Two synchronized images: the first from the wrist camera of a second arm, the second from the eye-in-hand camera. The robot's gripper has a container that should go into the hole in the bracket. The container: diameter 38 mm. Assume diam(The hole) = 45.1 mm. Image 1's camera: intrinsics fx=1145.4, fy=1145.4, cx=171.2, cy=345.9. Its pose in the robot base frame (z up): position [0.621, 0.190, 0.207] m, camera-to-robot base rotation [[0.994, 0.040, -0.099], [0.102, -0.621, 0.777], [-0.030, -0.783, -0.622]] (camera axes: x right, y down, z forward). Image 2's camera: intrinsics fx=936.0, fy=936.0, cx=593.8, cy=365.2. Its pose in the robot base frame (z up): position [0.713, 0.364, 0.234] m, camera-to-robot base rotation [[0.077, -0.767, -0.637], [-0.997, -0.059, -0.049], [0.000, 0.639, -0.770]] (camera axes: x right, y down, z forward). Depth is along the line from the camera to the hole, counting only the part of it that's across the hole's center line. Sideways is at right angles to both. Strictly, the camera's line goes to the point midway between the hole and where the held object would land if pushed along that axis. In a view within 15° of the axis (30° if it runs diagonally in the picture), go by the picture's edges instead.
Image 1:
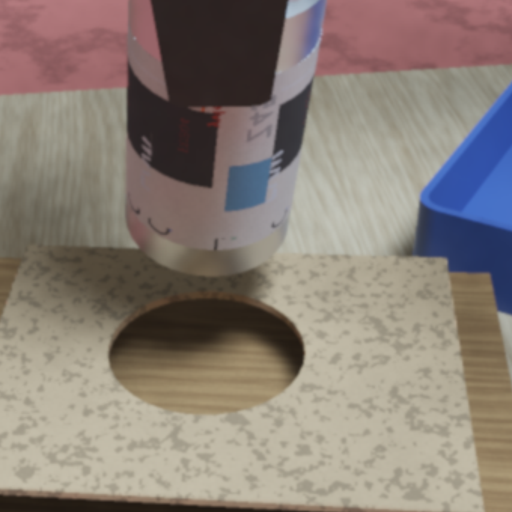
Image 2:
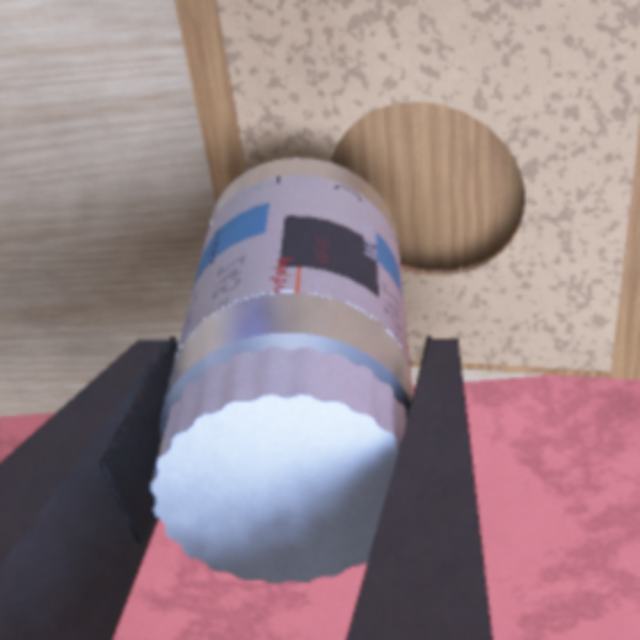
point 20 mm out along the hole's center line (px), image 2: (414,241)
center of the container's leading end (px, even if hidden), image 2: (306,238)
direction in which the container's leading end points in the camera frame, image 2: [-0.21, -0.56, 0.80]
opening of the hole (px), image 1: (206,349)
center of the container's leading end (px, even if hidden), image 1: (206,222)
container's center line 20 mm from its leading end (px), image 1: (212,157)
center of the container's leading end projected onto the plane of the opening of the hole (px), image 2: (326,193)
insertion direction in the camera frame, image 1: [0.03, 0.78, 0.62]
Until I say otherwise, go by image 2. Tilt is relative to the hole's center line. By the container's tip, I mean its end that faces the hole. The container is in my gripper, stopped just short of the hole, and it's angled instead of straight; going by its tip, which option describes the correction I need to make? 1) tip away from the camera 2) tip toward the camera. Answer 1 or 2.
2
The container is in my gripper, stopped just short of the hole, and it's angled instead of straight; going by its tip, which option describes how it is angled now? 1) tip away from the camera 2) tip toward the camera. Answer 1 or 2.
1
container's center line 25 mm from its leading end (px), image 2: (302,297)
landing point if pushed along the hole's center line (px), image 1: (207,289)
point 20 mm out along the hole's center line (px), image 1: (205,277)
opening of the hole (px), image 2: (427,194)
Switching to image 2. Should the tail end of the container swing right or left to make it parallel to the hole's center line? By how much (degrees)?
9° left
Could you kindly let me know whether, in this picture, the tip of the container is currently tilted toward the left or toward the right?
The tip is tilted toward the left.
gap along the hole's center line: 19 mm
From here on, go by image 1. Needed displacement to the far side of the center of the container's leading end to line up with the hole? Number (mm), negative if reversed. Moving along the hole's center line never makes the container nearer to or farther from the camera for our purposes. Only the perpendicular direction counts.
-23
